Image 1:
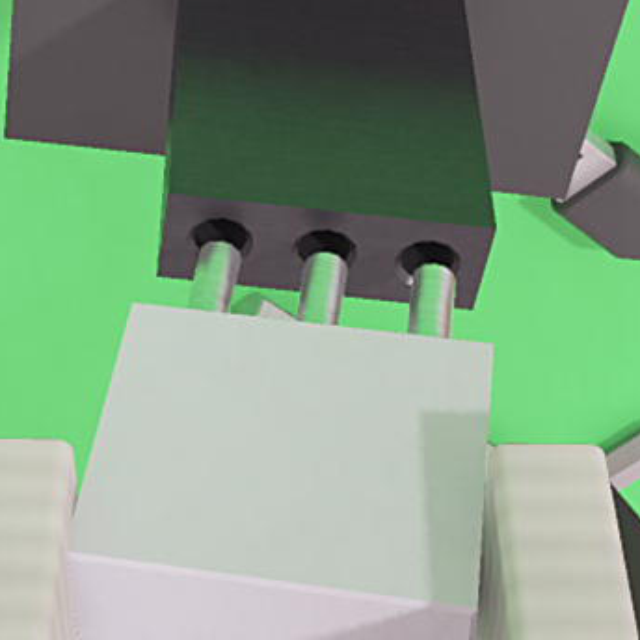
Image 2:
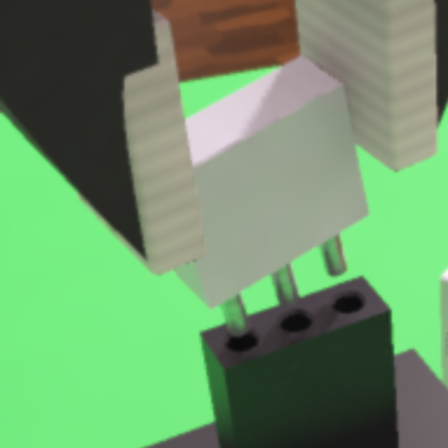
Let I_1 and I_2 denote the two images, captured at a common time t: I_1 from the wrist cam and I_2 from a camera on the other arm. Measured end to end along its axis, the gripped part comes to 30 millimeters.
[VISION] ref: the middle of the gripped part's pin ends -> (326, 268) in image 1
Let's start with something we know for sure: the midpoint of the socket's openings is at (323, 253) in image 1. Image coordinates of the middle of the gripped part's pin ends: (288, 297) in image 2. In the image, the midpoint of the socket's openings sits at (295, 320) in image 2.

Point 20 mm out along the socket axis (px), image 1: (330, 464)
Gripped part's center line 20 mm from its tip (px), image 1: (289, 487)
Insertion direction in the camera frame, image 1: [0.04, -0.59, 0.81]
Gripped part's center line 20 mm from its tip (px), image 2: (255, 182)
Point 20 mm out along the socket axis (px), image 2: (281, 197)
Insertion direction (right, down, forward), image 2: [0.07, 0.74, 0.67]
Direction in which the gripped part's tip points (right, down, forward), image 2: [0.18, 0.66, 0.73]
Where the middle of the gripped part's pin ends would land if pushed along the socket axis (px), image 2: (290, 315)
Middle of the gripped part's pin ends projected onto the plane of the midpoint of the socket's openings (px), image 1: (325, 239)
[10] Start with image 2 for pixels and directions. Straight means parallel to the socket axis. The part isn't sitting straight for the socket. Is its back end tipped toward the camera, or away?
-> Toward
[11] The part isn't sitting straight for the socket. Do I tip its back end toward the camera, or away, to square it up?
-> Away
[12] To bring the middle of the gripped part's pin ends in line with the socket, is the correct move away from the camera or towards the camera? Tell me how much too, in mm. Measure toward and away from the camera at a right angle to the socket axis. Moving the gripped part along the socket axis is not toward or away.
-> 1.3 mm towards
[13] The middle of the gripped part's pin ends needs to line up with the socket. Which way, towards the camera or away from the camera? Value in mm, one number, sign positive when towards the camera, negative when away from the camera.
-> 1.3
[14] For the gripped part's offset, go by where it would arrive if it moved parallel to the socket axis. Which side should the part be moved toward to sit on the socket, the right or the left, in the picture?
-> right
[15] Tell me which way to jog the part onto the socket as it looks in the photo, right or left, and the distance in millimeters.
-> Right, 0.6 millimeters
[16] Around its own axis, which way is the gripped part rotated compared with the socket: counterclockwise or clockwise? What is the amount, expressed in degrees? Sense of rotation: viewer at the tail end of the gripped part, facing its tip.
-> 8 deg counterclockwise
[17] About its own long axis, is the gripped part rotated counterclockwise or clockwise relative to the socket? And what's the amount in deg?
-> 8 deg counterclockwise
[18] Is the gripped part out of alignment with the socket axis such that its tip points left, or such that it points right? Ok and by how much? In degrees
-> 7 deg right
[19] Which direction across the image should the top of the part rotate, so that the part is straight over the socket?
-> Right
